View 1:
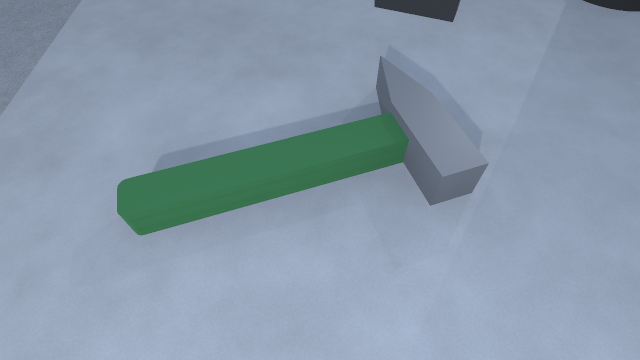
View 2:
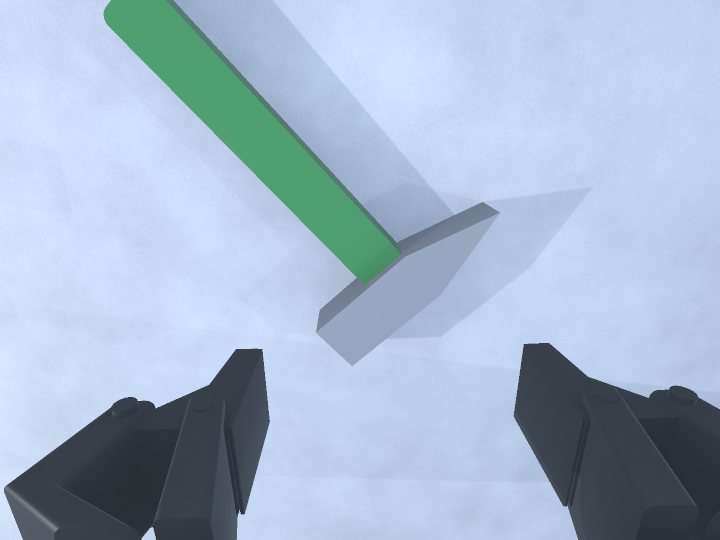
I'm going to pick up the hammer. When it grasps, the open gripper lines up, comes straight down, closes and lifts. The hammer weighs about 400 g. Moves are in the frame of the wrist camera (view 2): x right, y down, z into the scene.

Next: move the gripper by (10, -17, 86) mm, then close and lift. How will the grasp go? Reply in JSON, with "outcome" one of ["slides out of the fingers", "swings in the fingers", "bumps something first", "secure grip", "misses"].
{"outcome": "bumps something first"}
